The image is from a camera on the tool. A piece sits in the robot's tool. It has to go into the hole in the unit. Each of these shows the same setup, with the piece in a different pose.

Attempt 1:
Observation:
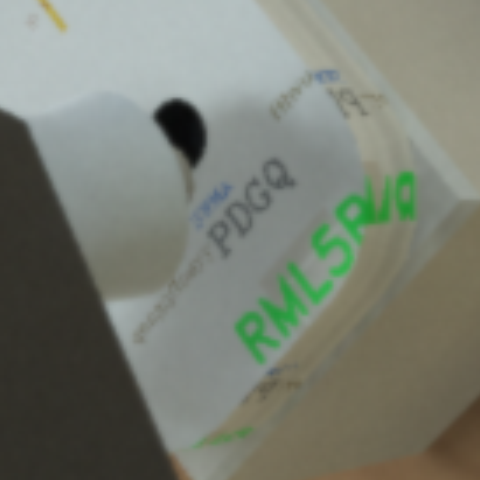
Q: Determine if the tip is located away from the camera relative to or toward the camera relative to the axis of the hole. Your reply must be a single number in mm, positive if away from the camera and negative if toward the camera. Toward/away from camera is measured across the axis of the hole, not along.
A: -6.6
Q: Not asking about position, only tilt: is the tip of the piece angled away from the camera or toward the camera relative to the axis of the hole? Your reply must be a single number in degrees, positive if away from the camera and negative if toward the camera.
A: -8
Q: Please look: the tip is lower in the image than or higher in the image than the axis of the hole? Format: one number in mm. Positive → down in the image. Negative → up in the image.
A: 3.1
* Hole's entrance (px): [176, 136]
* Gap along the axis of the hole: 8.9 mm

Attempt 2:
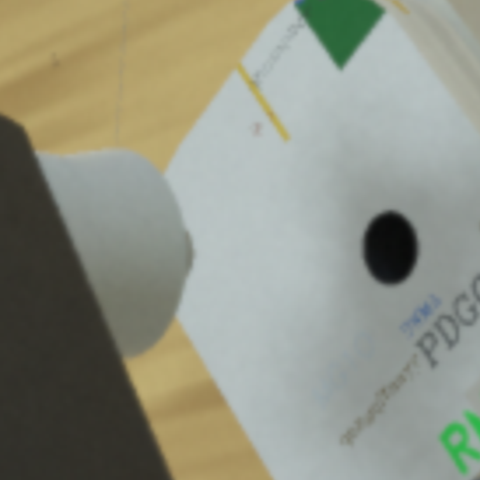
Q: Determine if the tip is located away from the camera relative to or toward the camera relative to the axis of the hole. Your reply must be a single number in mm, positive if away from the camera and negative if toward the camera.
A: 0.0
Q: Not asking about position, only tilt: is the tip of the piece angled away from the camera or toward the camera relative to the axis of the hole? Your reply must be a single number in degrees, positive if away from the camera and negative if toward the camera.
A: 0
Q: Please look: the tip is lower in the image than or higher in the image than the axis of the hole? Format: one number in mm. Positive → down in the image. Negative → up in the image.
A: 0.0
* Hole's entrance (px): [390, 248]
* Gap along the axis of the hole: 24.1 mm

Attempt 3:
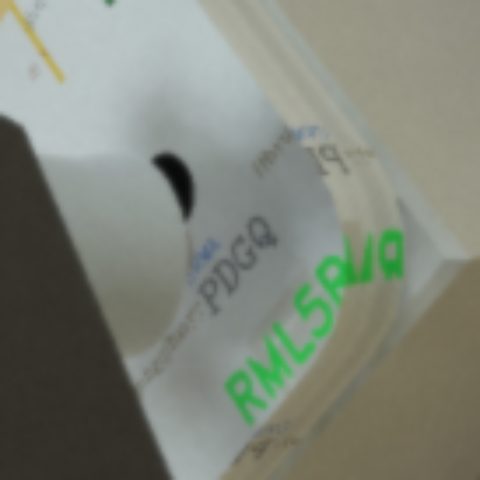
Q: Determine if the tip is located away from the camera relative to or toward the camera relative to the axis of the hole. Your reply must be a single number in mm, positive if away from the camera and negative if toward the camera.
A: -5.2
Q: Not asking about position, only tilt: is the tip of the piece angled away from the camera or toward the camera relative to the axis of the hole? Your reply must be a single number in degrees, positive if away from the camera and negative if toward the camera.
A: -1
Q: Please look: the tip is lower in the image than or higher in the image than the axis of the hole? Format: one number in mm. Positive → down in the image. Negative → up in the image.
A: 4.7
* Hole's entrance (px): [167, 191]
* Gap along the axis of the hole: 5.3 mm

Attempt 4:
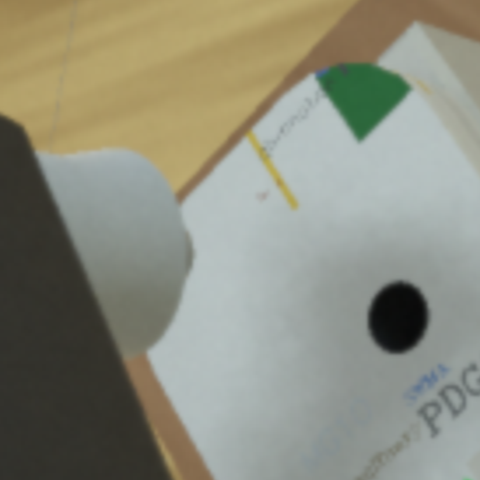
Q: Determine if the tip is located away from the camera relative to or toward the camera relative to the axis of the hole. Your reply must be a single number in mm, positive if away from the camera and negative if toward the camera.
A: 1.6
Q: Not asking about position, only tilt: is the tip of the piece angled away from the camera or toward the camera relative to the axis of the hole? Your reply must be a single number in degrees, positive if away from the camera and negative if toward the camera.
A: -6
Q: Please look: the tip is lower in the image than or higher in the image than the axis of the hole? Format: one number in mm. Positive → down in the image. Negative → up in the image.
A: -1.9
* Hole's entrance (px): [397, 317]
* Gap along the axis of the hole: 27.7 mm
